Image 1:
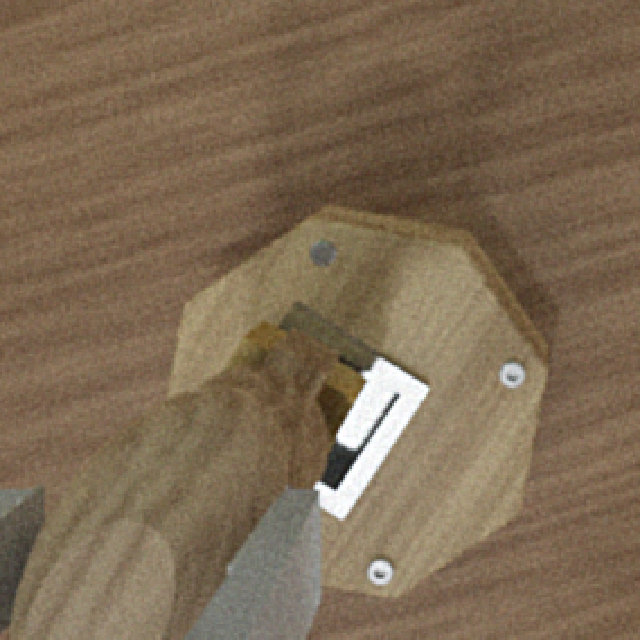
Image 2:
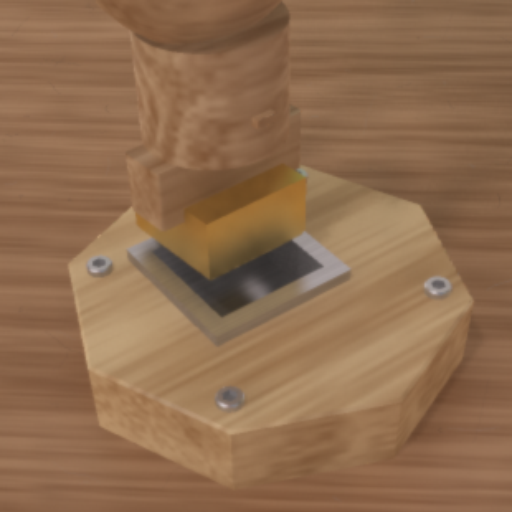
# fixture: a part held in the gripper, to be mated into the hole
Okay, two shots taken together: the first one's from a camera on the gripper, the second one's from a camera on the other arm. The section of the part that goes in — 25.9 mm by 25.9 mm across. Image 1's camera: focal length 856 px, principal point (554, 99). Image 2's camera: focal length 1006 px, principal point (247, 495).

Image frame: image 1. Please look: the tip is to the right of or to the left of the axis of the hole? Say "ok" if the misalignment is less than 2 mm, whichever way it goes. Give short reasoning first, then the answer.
Tip at (289, 400), hole at (317, 412)
Gap along the axis ≈ 2.8 mm
Pushed straight in, it lands at (293, 395)
Its miss has a component of 24.4 px to the left
Scale that way ≈ 4.61 px/mm
Offset = 24.4 / 4.61 = 5.3 mm
Answer: Left
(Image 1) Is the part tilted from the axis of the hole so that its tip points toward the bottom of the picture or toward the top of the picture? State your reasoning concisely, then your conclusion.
Tip at (289, 400)
50 mm back along its center line: (190, 512)
If it were straight, that would be at (198, 531)
The difference has a component of 18.7 px toward the top of the picture
At about 6.19 px/mm, that's 18.7 / 6.19 = 3.0 mm
Its back end leans asin(3.0 / 50) = 3° that way, so its tip points toward the bottom of the picture
Answer: Down
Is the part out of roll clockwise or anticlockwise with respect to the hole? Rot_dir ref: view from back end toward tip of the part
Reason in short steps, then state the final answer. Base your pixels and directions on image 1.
Across its tip, its midline runs from (239, 372) to (339, 428)
Matched to the hole, that would run from (241, 368) to (337, 431)
So it's rolled about 4° anticlockwise
Answer: Anticlockwise
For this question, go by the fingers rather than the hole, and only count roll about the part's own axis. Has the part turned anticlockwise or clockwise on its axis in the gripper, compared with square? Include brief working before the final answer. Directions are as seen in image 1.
Across its tip, its midline runs from (239, 372) to (339, 428)
Square in the fingers, that would run from (232, 400) to (346, 400)
So it's rolled about 30° clockwise
Answer: Clockwise
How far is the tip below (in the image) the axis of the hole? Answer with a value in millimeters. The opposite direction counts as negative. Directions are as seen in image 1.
-3.9
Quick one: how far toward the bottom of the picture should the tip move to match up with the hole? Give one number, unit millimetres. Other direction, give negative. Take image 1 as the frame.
3.9
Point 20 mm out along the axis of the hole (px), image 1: (292, 455)
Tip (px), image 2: (220, 232)
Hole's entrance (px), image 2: (237, 258)
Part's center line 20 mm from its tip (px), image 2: (216, 147)
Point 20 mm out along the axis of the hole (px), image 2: (234, 178)
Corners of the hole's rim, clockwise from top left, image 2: (151, 251), (251, 205), (324, 266), (221, 317)
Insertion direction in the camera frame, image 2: [0.02, 0.62, 0.79]
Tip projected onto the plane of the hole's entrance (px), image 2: (221, 242)
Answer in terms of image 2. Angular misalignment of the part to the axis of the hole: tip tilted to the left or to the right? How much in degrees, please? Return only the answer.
0 degrees
